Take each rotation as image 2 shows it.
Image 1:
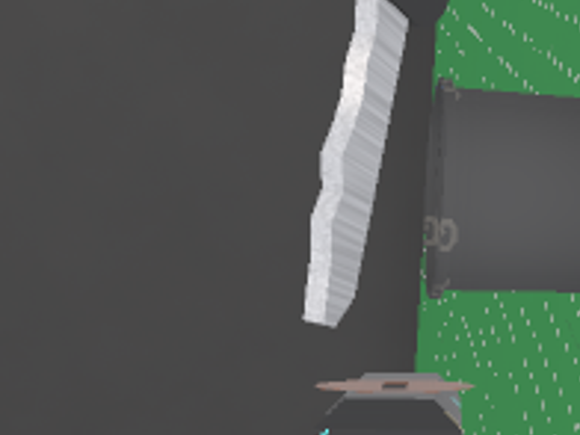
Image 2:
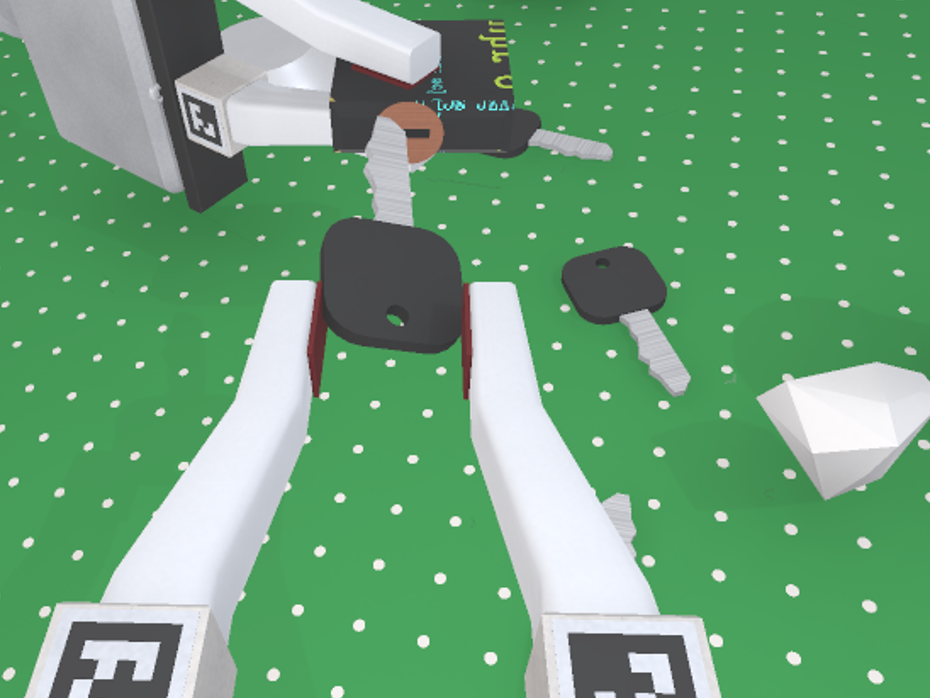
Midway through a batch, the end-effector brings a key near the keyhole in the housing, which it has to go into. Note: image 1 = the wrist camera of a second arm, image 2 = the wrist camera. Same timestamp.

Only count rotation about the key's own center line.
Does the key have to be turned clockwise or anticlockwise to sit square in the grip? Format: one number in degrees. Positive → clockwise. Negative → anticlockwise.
-19

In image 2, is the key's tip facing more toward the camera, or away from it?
Away
